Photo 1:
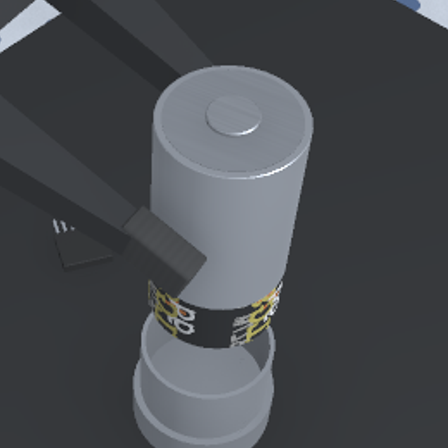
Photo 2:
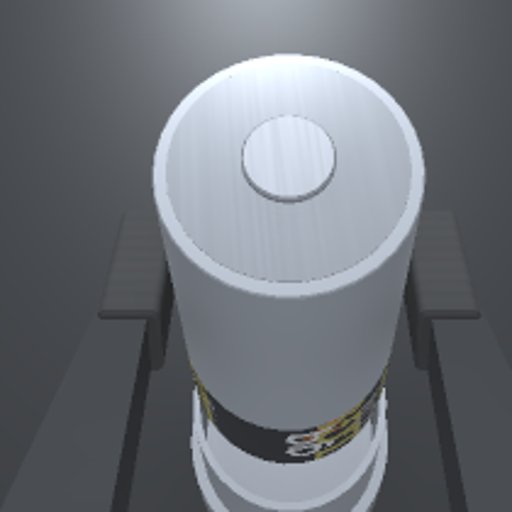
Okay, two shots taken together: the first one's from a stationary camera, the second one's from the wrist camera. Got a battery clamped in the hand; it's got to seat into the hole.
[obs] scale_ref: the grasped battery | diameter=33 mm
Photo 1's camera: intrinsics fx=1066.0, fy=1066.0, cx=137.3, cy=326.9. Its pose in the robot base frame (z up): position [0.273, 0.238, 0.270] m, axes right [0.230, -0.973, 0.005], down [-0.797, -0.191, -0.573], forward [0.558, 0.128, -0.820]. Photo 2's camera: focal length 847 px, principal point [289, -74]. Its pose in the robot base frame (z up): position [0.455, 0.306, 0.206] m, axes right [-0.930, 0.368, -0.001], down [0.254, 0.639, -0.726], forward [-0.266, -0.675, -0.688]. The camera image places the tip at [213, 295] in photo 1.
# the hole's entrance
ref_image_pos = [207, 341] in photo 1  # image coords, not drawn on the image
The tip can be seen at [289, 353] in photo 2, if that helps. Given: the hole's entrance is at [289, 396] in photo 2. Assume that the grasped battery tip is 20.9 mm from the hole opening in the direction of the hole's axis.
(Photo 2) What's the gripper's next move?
It's lined up and straight, so push it straight in.
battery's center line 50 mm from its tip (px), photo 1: [228, 156]
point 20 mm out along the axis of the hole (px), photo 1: [212, 297]
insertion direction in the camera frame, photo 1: [0.00, 0.57, 0.82]
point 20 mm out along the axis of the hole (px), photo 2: [289, 356]
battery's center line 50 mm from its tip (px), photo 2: [288, 206]
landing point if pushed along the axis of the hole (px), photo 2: [289, 396]
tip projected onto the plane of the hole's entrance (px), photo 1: [208, 341]
